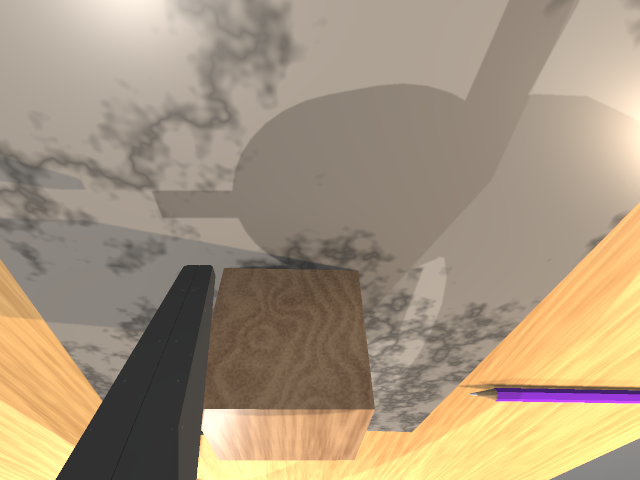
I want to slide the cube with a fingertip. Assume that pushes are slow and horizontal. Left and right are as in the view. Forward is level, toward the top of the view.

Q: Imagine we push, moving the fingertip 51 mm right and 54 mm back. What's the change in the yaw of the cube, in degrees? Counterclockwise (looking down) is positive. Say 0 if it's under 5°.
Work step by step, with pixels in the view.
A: The push goes from [200, 268] to [346, 348].
In the view, it goes mostly right.
The center of mass is at [289, 364]. Projected to the push's height, it's at [289, 357].
The push's line passes above the center of mass.
Pushing right, above the center of mass, turns it clockwise.
Answer: -29
